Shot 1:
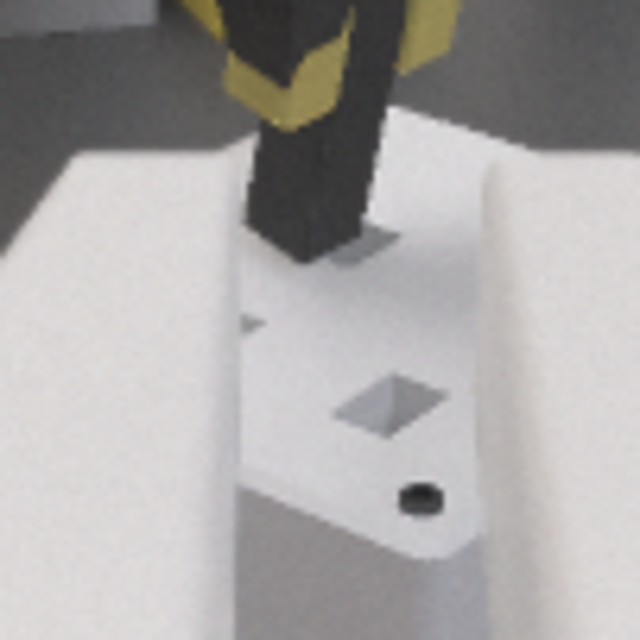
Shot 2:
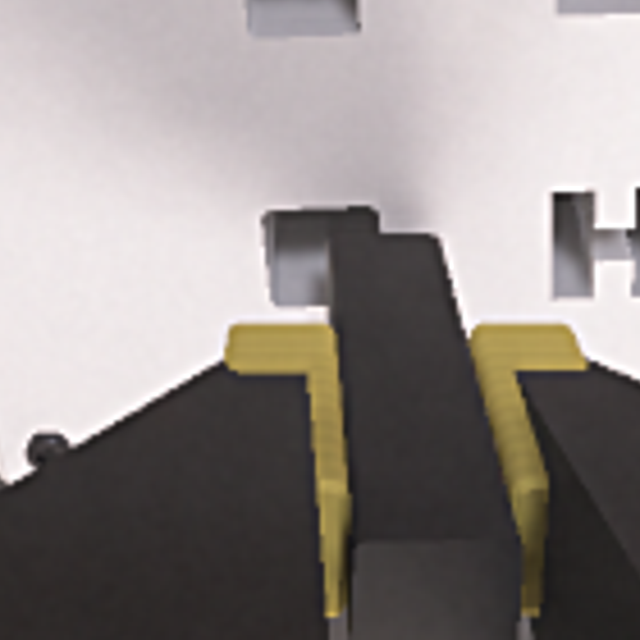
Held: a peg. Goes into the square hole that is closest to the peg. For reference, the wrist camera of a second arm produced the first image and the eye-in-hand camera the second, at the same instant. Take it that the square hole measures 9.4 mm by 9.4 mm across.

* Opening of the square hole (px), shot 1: (340, 239)
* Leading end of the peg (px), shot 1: (302, 227)
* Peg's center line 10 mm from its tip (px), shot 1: (317, 148)
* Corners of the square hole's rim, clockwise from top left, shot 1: (275, 242), (331, 209), (405, 235), (349, 269)
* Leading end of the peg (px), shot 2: (383, 287)
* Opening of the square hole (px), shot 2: (323, 258)
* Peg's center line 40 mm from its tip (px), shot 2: (423, 529)
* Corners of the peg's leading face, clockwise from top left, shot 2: (327, 233), (442, 234), (438, 340), (326, 340)
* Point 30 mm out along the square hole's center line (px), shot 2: (316, 502)
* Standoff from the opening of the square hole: 2.8 mm
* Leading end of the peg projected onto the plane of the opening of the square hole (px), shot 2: (383, 268)
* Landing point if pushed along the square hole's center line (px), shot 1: (301, 252)
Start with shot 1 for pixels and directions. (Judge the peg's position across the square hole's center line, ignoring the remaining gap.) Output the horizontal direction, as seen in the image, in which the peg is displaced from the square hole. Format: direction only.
left
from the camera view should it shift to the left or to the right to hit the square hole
to the right
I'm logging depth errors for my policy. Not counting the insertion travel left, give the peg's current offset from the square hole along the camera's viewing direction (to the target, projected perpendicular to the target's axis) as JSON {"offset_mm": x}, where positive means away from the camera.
{"offset_mm": -3.0}
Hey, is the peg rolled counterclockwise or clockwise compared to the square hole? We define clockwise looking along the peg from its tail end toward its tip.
Clockwise
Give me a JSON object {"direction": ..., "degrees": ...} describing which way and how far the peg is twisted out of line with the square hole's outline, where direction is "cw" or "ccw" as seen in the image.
{"direction": "cw", "degrees": 5}
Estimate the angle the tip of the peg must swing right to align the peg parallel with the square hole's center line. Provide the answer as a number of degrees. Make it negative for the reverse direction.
8
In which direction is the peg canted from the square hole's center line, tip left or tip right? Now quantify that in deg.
Left, 8°
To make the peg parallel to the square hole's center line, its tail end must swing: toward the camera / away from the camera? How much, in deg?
Away, 10°
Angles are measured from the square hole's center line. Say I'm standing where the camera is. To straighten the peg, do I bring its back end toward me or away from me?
Away
